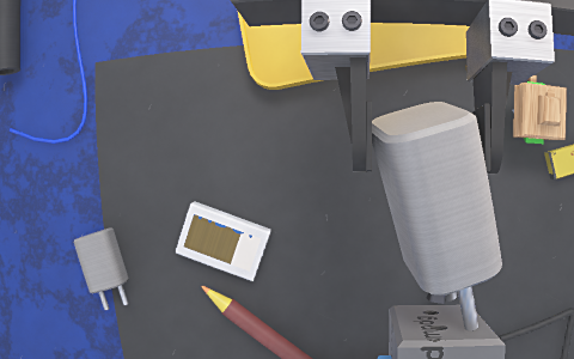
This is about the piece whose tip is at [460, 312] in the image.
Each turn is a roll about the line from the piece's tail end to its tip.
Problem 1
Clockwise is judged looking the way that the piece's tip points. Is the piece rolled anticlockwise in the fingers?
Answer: yes

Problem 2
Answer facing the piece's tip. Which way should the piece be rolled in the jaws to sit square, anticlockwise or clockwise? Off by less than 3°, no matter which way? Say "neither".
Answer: anticlockwise

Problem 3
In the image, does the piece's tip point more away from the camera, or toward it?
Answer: away
